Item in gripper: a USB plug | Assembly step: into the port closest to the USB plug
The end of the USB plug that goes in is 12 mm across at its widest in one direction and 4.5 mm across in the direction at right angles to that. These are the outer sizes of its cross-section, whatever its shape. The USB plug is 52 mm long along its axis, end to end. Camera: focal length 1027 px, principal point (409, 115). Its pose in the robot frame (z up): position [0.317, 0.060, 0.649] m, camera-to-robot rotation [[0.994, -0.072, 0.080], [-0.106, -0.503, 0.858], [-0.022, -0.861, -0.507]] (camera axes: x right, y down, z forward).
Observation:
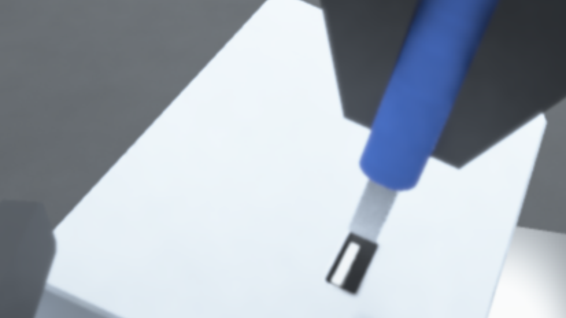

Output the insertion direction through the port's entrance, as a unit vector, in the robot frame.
[-0.33, 0.13, -0.94]
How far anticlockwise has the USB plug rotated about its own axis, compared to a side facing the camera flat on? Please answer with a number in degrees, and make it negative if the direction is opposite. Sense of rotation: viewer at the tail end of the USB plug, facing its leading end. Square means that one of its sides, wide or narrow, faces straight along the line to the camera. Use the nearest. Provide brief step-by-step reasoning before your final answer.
Across its leading end, its midline runs from (359, 206) to (387, 219)
Square to the camera, that would run from (358, 207) to (387, 219)
So it's rolled about 2° clockwise
So: -2
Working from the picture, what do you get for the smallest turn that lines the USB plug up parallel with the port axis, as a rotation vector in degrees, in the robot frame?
[0, 0, 0]
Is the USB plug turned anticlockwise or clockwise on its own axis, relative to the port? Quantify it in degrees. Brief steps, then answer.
Across its leading end, its midline runs from (359, 206) to (387, 219)
Matched to the port, that would run from (359, 206) to (387, 219)
So it's rolled about 0°
So: 0°
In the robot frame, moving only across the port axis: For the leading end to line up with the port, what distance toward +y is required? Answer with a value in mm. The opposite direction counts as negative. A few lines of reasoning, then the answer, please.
Move to the right ≈ 0.0 mm, along [0.89, -0.30, -0.35]
Move away from the viewer ≈ -0.1 mm, along [0.32, 0.95, 0.02]
y: 0.0 × -0.3 + -0.1 × 0.95 = -0.1 mm
So: -0.1
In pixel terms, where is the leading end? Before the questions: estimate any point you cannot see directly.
(373, 213)
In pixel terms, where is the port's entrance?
(352, 262)
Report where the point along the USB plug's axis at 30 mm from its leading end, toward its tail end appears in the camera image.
(442, 49)
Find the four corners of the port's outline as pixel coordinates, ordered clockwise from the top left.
(349, 230), (380, 244), (355, 296), (323, 281)
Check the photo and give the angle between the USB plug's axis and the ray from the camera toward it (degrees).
50°
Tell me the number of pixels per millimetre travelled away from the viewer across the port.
4.5
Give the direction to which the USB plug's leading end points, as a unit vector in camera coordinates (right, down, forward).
[-0.32, 0.77, 0.56]
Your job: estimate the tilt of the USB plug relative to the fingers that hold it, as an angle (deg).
13°
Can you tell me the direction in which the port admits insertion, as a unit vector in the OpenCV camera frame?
[-0.32, 0.77, 0.56]
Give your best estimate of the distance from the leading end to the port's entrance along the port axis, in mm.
10.4 mm
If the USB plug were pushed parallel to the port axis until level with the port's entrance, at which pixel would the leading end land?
(352, 261)
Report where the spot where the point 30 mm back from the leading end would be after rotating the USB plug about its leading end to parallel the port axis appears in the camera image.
(441, 48)
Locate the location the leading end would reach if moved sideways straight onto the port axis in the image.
(373, 213)
